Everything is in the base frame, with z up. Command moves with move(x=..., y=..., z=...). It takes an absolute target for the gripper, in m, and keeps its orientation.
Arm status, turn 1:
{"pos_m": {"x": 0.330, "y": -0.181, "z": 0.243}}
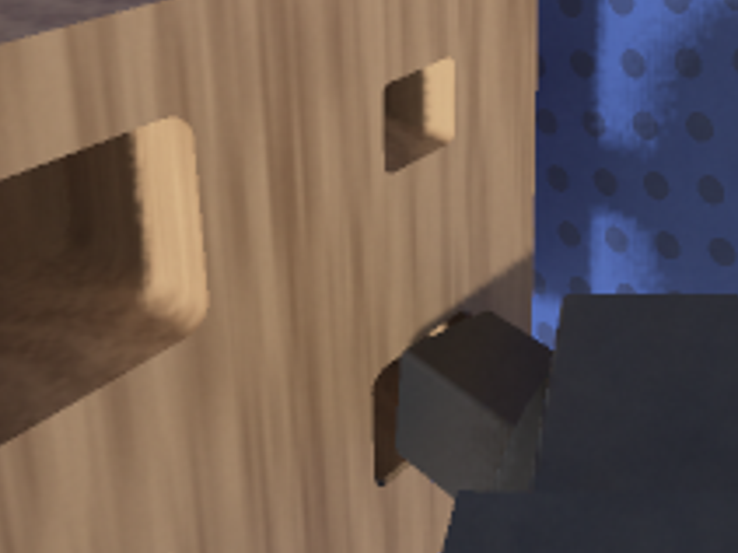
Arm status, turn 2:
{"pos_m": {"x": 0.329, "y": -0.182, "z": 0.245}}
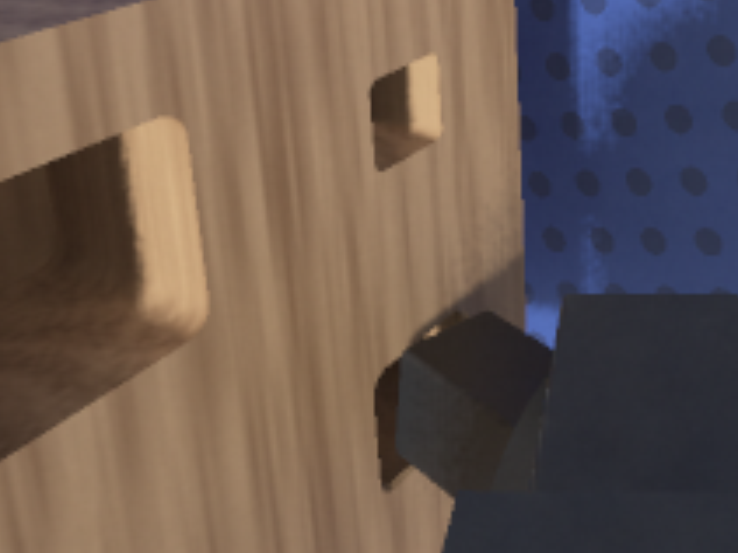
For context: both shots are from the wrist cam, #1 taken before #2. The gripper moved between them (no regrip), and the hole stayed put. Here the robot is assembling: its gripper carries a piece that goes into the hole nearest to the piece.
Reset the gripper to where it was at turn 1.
move(x=0.330, y=-0.181, z=0.243)
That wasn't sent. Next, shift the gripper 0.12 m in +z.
move(x=0.329, y=-0.182, z=0.365)
